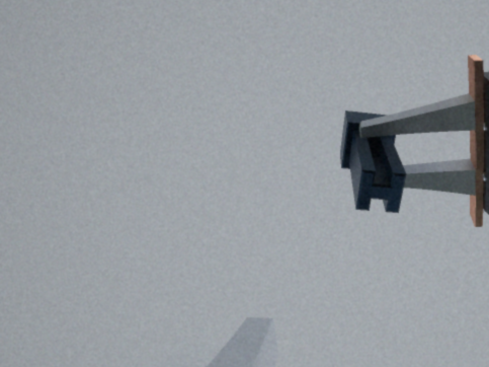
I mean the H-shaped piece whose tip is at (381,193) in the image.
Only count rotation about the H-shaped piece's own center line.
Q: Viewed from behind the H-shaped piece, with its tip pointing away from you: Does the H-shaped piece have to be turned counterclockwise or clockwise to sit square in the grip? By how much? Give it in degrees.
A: 14.6 deg clockwise
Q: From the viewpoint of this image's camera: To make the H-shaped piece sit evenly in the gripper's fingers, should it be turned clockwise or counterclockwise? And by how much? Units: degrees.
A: 14.6 deg counterclockwise
